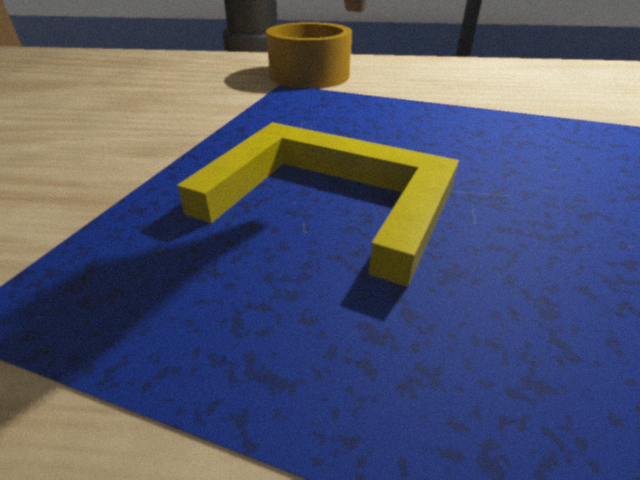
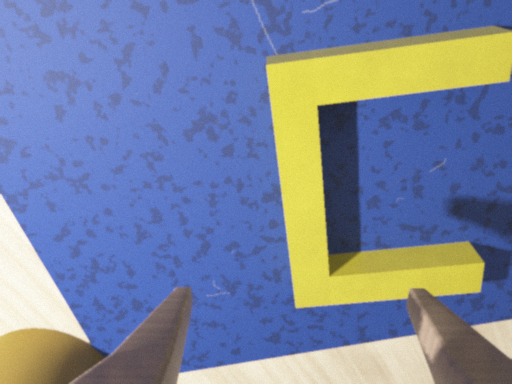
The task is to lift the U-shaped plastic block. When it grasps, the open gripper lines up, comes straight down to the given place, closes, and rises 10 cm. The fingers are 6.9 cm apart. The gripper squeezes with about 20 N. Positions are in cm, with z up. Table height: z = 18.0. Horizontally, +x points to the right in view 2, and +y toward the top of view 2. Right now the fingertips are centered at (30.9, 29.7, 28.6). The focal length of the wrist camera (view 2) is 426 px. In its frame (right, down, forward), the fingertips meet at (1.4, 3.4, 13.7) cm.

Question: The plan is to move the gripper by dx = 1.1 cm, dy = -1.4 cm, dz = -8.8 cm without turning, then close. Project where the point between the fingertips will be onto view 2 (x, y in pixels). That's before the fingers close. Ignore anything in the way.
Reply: (308, 202)

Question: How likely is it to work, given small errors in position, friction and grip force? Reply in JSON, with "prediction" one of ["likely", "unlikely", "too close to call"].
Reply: {"prediction": "too close to call"}

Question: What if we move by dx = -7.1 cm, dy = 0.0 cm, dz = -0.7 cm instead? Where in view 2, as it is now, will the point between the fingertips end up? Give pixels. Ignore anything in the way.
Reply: (88, 279)

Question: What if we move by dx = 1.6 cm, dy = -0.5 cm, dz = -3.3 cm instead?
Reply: (332, 251)
